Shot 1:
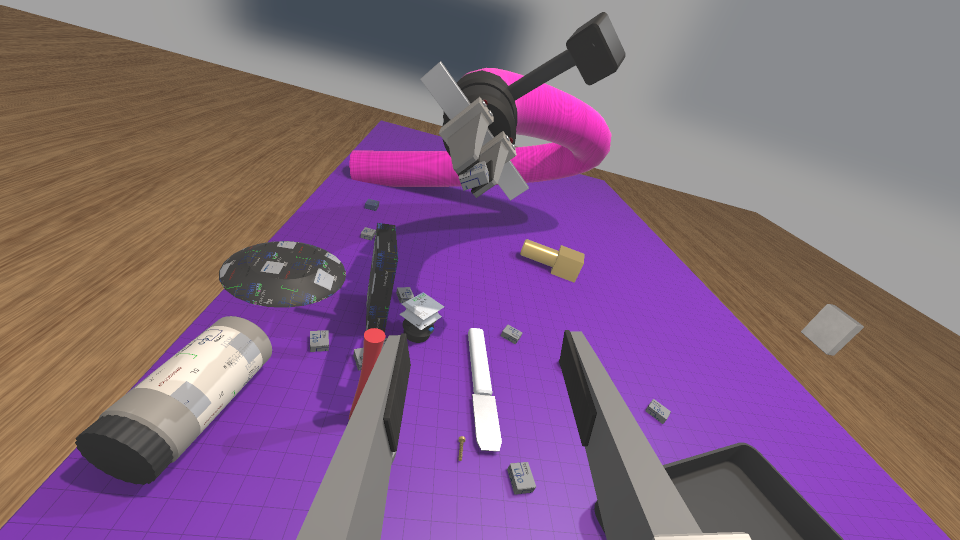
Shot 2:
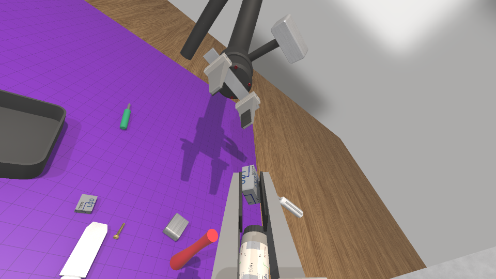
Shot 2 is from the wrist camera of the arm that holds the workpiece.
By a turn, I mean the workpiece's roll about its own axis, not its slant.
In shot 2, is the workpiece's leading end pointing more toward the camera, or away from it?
Away

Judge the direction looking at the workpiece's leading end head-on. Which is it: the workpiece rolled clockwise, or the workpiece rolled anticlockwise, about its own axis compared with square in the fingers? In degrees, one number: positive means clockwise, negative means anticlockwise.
17.9

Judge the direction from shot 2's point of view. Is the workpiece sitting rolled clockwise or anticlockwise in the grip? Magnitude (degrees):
Anticlockwise, 17.9 degrees

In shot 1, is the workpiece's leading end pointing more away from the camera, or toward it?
Toward

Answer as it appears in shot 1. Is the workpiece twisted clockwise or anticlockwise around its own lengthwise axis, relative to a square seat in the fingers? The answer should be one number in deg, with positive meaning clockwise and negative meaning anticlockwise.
17.9

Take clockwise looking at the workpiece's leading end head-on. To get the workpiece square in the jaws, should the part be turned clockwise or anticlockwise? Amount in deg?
Anticlockwise, 17.9 degrees
